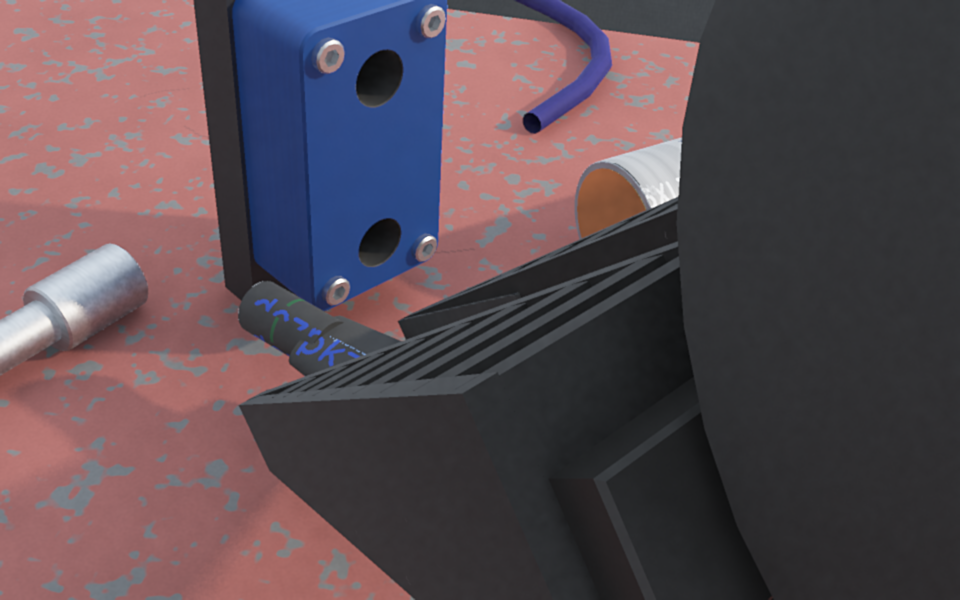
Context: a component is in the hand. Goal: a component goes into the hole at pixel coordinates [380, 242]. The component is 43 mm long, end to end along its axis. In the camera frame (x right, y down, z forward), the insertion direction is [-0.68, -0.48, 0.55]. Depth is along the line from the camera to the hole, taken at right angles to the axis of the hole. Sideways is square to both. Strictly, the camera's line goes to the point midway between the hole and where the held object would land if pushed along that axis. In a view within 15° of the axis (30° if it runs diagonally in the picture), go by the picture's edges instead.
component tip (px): [257, 305]
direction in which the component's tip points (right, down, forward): [-0.80, -0.41, 0.44]
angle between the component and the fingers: 41°
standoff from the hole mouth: 1.3 mm
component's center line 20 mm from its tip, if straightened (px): [317, 356]
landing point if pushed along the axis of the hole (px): [253, 302]

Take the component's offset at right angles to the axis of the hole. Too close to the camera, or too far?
Too close.

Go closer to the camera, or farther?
Farther.

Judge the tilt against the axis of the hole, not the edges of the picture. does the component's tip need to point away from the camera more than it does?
yes

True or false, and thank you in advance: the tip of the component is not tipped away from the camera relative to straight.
True

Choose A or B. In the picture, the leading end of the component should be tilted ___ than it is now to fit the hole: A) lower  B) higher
B

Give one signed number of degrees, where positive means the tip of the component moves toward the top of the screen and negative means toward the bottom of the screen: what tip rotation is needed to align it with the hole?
8
